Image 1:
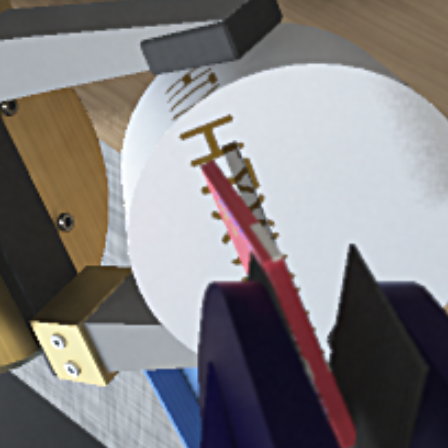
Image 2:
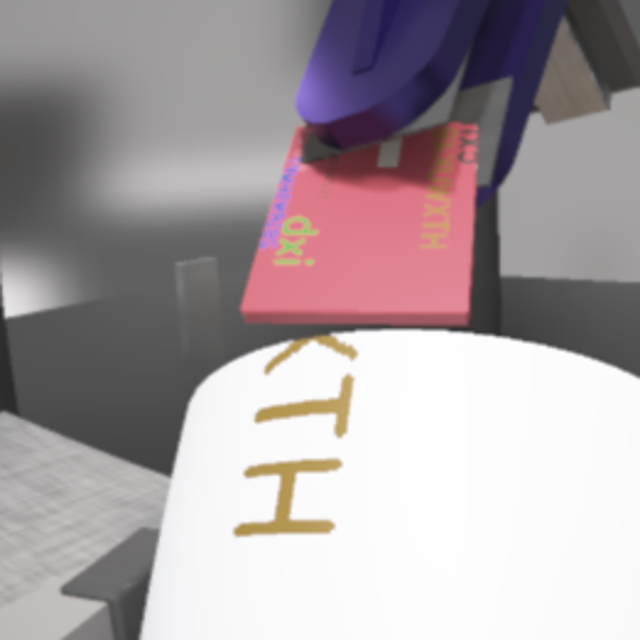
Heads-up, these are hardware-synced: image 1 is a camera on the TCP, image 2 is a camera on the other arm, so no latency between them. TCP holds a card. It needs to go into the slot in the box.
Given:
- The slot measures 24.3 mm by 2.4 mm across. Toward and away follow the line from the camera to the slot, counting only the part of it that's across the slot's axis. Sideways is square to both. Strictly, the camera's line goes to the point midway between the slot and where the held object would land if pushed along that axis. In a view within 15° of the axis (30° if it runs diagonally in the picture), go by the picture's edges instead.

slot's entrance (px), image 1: (255, 212)
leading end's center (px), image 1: (238, 237)
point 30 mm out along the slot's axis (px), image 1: (300, 315)
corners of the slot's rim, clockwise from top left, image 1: (220, 146), (236, 140), (289, 275), (274, 280)
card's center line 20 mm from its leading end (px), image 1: (280, 303)
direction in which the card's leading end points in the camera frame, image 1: [-0.02, -0.29, 0.96]
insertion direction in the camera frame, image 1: [0.05, -0.35, 0.94]
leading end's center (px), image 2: (352, 318)
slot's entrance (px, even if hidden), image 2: (380, 449)
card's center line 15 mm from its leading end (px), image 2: (369, 218)
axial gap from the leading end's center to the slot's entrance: 13.0 mm
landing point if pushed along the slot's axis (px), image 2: (335, 431)
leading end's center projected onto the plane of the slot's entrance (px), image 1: (225, 199)
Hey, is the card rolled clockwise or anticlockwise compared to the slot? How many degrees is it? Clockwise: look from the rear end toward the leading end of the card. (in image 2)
1 deg anticlockwise
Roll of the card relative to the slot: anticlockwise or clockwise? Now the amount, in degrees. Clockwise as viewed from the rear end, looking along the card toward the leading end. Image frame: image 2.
1 deg anticlockwise
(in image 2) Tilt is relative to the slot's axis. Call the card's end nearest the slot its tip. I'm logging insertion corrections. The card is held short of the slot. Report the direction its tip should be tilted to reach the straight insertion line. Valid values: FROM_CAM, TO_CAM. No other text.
FROM_CAM
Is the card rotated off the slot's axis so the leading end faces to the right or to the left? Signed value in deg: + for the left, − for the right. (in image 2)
0
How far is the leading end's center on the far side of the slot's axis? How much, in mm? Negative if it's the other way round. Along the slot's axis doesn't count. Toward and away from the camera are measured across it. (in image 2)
-2.5
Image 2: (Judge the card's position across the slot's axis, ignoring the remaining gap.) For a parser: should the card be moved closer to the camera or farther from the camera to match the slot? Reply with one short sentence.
It should be moved farther from the camera.
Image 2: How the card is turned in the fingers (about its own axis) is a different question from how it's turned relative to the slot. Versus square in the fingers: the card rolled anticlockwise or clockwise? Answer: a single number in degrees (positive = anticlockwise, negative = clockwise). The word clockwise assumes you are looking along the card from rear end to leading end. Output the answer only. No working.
25
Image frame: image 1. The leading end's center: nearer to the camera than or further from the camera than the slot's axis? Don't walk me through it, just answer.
nearer
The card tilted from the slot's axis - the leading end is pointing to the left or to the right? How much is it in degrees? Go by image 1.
5 deg left
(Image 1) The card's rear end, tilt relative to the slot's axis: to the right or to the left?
right
